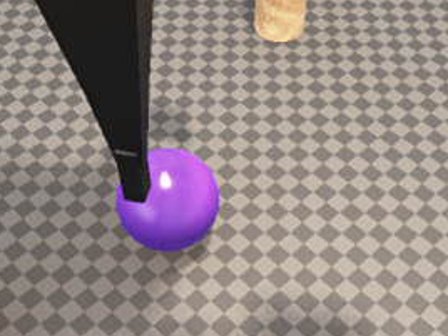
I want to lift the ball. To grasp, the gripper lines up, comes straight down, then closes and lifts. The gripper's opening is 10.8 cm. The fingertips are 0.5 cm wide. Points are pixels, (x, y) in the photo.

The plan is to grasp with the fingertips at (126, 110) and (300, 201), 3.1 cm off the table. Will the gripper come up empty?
Yes
